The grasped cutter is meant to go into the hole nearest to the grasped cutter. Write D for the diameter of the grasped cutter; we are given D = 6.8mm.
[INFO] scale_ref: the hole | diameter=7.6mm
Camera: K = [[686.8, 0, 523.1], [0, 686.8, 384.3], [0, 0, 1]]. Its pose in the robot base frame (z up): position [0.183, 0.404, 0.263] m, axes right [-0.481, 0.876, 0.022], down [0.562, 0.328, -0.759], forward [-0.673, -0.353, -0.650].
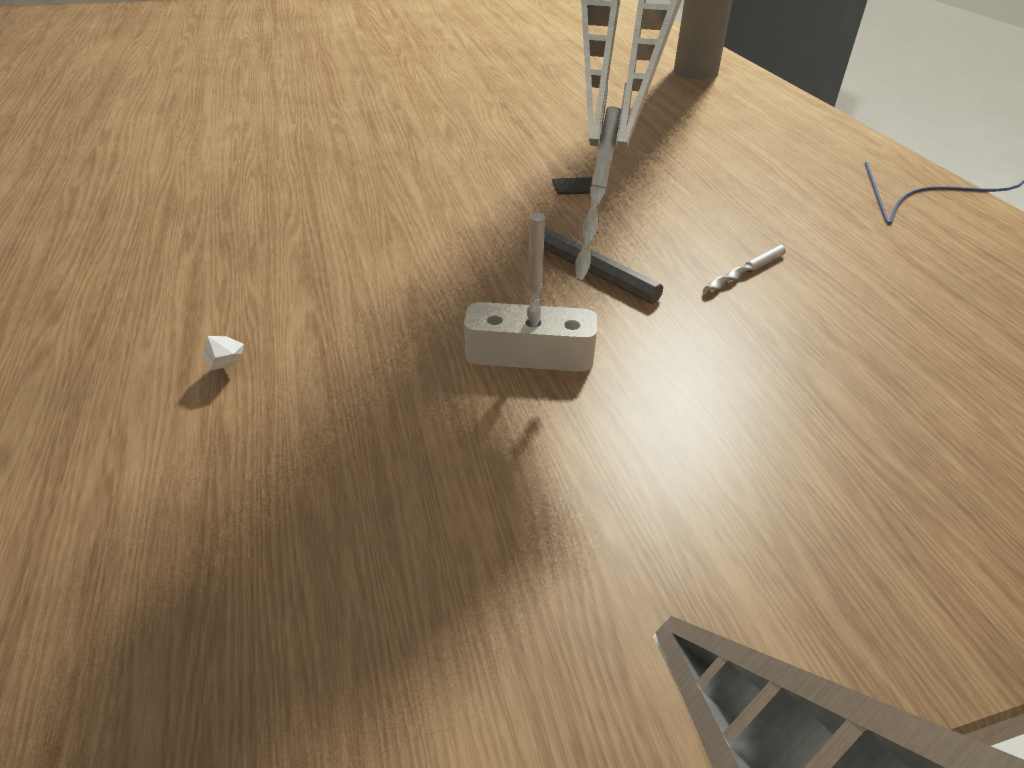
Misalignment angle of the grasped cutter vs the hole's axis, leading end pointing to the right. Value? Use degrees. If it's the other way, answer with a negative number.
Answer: -6.6

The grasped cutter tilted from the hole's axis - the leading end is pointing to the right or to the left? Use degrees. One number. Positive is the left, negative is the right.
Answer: 6.6

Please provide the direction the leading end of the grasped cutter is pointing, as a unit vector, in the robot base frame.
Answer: [0.45, 0.06, -0.89]

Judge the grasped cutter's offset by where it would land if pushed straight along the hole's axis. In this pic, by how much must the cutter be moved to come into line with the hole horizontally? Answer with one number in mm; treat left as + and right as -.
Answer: +1.7 mm

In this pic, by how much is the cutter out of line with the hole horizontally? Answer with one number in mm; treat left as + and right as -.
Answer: -1.7 mm

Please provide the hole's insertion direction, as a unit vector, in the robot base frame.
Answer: [0.00, 0.00, -1.00]

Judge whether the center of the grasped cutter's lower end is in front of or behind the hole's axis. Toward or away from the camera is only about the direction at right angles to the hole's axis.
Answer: behind

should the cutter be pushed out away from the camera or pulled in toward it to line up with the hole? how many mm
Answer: pulled in toward the camera, 2.0 mm

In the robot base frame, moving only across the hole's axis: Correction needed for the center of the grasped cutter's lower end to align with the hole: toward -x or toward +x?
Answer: +x

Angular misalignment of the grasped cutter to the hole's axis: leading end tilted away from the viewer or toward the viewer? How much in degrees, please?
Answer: toward, 26.1°

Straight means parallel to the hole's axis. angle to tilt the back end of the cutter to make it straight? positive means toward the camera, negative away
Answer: +26.1°

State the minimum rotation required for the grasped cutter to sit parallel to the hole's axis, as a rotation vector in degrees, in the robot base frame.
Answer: [-4, 27, 0]
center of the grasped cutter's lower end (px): (579, 278)
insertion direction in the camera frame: [-0.02, 0.76, 0.65]
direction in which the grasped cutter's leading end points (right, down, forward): [-0.18, 0.95, 0.26]
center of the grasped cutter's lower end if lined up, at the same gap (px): (575, 280)
